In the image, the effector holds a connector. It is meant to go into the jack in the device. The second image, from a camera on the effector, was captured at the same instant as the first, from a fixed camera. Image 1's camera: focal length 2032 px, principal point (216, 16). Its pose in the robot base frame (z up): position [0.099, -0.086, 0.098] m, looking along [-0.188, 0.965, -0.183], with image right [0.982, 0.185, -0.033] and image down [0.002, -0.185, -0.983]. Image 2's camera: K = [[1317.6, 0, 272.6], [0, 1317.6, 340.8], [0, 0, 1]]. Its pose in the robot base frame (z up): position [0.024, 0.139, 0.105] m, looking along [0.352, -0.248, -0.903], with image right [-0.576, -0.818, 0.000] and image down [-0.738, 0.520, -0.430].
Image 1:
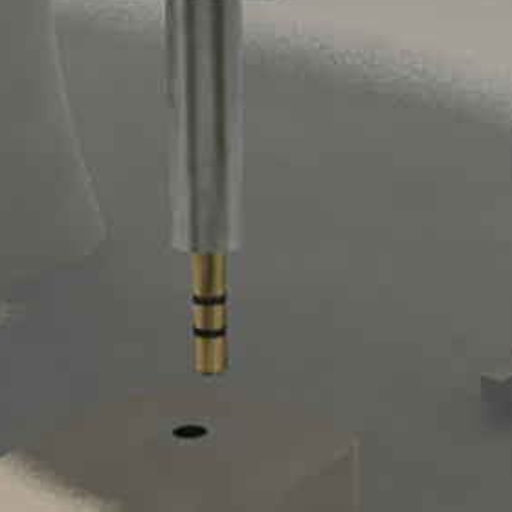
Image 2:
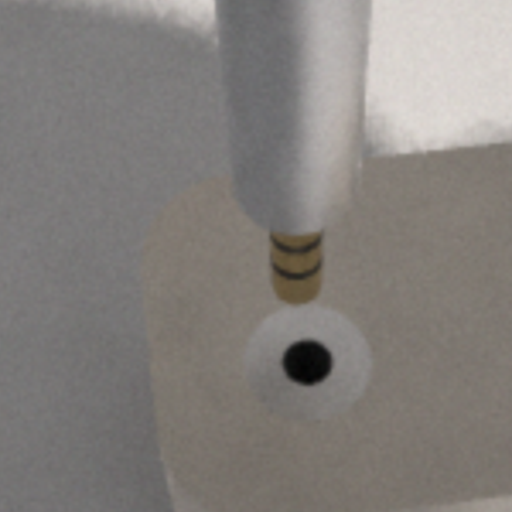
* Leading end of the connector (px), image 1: (210, 371)
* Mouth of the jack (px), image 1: (190, 432)
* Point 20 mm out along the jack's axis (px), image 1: (183, 251)
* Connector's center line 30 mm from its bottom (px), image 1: (205, 92)
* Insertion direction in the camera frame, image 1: [0.03, 0.98, 0.18]
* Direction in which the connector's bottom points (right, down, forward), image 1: [0.02, 0.99, 0.17]
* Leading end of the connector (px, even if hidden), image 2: (297, 286)
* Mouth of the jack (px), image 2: (307, 362)
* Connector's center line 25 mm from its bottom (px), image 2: (294, 68)
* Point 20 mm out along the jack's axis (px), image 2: (315, 225)
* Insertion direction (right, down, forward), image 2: [0.00, 0.43, 0.90]
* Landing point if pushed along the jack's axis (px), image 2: (295, 330)
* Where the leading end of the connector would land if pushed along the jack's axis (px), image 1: (213, 436)

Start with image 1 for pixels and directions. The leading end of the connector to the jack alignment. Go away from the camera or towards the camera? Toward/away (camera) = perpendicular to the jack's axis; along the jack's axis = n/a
Away

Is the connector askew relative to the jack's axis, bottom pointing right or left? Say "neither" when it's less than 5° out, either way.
neither

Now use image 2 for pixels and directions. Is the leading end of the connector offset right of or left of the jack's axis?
Left

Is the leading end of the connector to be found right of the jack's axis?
No
